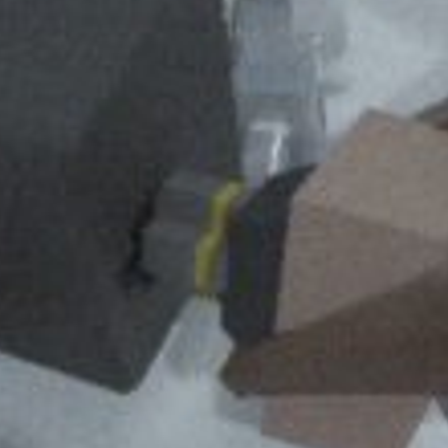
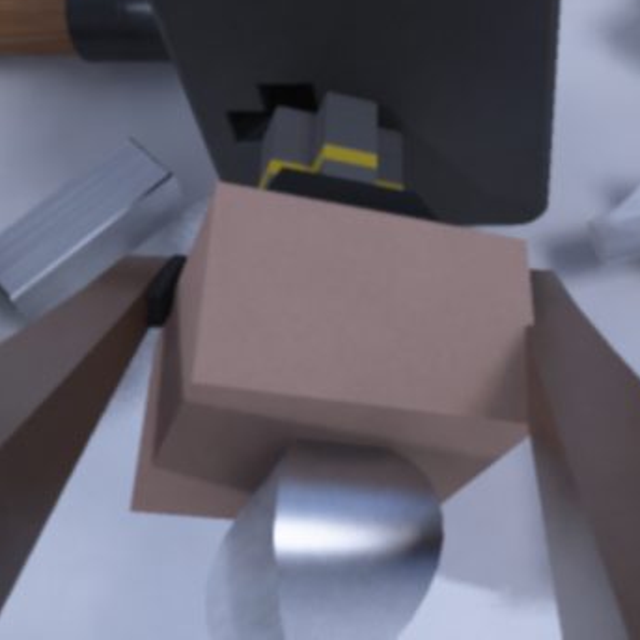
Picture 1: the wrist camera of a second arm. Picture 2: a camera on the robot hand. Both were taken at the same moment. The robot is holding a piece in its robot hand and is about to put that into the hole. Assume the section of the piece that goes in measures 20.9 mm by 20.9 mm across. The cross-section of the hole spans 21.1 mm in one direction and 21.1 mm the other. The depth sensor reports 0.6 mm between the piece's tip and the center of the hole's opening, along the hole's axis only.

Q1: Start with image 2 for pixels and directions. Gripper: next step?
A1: Tilt the piece's rear end 2 degrees left, pivoting on its tip. Roll it 25 degrees counterclockwise, as seen from its rear end. Move the piece 5.9 mm left. Then push it straight in.
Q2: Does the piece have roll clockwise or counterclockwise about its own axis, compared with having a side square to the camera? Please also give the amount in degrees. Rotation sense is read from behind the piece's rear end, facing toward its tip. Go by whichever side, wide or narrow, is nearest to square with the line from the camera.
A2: 15 degrees clockwise
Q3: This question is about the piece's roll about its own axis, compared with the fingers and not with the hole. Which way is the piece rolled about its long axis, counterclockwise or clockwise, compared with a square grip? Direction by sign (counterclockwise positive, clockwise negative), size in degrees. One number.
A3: -19
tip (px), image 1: (163, 226)
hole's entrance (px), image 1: (146, 245)
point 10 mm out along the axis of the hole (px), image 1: (195, 261)
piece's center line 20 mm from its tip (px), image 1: (263, 255)
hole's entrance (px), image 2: (296, 127)
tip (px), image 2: (333, 133)
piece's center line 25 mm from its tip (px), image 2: (327, 267)
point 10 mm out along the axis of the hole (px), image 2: (290, 177)
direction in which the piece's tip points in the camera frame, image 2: [-0.03, -0.82, 0.57]
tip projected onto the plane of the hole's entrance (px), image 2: (333, 130)
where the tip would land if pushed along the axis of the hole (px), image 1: (161, 225)
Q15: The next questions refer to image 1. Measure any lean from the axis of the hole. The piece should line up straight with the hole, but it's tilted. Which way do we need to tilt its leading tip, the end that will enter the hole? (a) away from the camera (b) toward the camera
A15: a
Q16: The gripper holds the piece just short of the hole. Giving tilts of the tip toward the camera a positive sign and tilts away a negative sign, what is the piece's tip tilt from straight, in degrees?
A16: +2°
